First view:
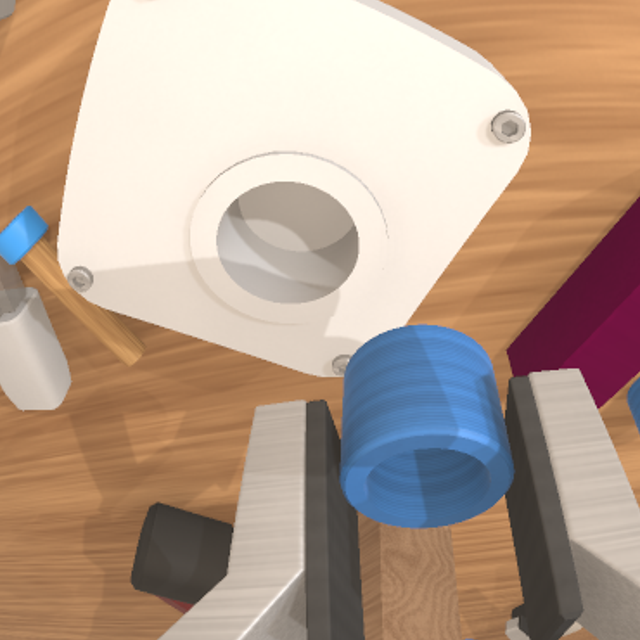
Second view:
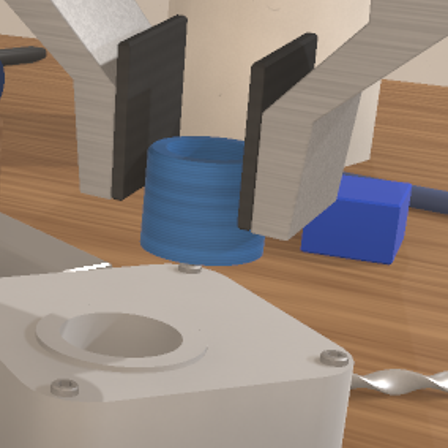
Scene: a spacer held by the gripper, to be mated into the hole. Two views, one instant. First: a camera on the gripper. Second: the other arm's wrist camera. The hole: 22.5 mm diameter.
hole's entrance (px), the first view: [286, 246]
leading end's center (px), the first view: [419, 383]
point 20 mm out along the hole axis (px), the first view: [267, 327]
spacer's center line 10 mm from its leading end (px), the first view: [424, 442]
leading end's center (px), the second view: [200, 246]
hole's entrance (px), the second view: [120, 334]
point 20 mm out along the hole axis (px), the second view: [129, 230]
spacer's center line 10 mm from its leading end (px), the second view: [206, 188]
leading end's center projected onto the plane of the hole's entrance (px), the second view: [187, 376]
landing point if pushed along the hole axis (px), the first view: [410, 282]

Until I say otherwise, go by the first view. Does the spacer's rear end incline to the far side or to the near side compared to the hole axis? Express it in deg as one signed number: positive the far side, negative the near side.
0

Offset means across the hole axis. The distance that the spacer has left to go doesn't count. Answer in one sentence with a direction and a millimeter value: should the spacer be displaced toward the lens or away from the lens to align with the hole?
It should be displaced 5.6 mm toward the lens.

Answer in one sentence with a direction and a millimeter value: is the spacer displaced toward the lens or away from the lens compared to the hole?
It is displaced 5.6 mm away from the lens.

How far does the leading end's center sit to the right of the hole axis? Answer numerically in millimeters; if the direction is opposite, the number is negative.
19.9

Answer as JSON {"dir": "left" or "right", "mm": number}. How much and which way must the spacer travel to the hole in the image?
{"dir": "left", "mm": 19.9}
